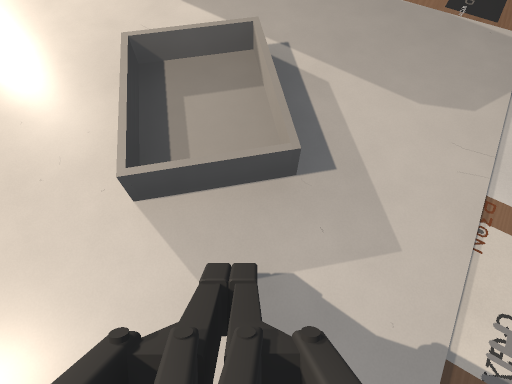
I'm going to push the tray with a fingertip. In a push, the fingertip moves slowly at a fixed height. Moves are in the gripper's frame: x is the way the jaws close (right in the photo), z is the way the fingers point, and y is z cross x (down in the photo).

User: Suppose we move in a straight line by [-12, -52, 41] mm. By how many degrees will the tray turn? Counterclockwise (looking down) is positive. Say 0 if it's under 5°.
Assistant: 0

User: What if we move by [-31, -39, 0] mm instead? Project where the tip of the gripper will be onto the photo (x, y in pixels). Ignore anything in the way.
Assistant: [146, 190]
